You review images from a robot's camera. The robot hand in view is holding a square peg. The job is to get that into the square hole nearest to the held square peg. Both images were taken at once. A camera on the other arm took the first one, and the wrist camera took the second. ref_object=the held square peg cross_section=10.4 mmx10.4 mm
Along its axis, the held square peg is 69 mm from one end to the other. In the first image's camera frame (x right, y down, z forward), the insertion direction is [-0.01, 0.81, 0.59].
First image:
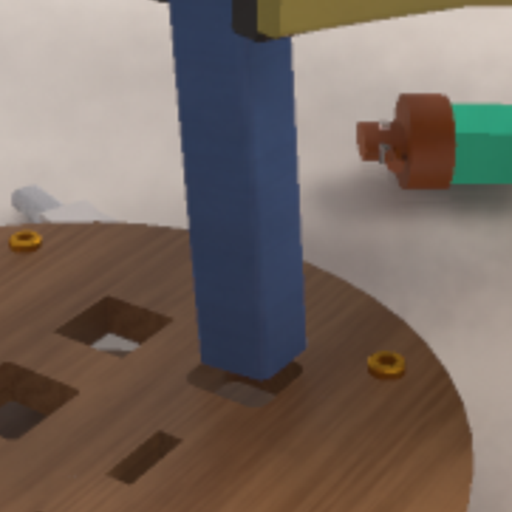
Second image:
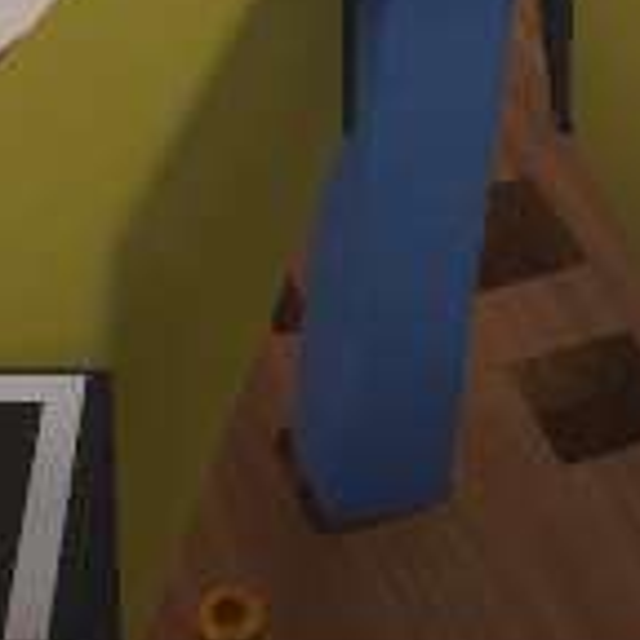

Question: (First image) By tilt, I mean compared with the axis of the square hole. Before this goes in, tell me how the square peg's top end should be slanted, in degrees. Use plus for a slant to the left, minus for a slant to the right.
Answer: -4°

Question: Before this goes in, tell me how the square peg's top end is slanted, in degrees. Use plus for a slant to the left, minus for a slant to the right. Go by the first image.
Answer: +4°

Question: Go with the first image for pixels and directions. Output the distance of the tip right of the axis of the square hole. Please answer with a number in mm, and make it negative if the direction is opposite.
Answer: 1.1

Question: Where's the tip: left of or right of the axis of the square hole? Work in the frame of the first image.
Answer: right

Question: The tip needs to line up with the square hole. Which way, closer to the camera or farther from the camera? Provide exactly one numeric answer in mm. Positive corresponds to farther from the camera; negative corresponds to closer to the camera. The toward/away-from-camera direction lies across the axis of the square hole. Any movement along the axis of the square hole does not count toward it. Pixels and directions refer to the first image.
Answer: -1.6

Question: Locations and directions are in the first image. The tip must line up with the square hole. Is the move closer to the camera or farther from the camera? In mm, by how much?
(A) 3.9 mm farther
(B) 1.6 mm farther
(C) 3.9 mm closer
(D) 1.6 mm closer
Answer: D

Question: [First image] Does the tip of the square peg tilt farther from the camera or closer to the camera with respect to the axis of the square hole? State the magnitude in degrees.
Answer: closer, 3°

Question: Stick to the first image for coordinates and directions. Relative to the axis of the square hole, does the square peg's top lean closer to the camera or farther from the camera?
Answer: farther
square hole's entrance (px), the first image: [244, 373]
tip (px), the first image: [253, 353]
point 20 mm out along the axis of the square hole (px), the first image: [247, 231]
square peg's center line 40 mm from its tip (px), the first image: [232, 43]
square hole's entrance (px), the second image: [361, 465]
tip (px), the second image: [369, 462]
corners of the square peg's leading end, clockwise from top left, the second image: [286, 425], [407, 403], [454, 500], [327, 525]
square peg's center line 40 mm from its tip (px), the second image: [422, 19]
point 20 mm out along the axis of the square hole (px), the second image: [362, 256]
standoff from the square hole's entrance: 2.0 mm
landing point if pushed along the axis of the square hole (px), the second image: [368, 483]
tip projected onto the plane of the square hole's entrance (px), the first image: [253, 366]
